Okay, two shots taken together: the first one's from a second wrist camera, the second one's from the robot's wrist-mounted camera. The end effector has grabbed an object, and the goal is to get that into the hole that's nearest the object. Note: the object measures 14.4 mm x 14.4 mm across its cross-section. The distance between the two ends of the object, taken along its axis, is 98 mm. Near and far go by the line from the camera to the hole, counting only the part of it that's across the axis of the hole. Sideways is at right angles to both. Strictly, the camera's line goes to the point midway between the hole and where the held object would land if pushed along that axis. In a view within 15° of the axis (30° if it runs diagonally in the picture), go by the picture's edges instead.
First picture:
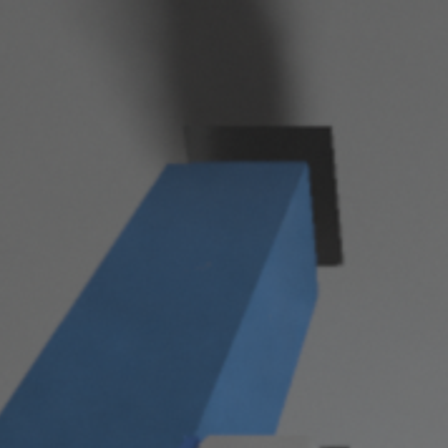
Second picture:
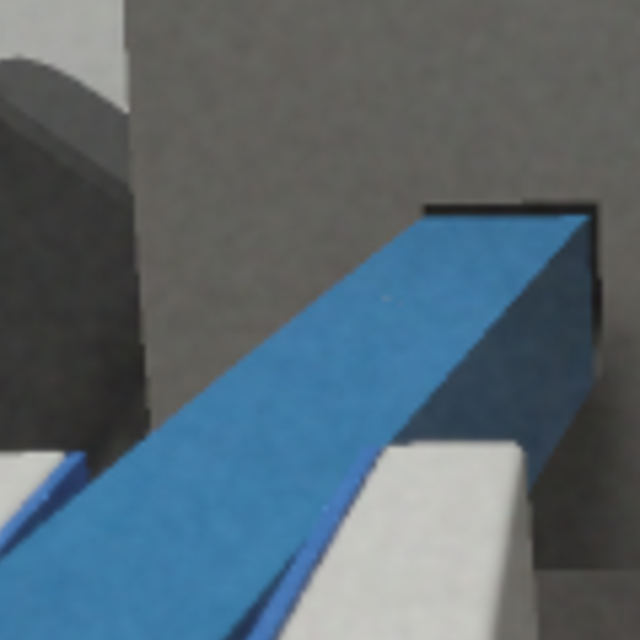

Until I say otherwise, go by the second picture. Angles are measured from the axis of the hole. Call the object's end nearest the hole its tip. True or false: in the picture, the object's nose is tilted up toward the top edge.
True
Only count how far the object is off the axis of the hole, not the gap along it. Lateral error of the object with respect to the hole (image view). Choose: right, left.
Right
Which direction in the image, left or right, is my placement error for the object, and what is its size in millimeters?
Right, 1 mm
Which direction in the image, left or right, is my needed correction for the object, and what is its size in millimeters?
Left, 1 mm
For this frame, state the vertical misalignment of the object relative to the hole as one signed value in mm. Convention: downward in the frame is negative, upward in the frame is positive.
+1 mm
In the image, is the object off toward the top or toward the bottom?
Top
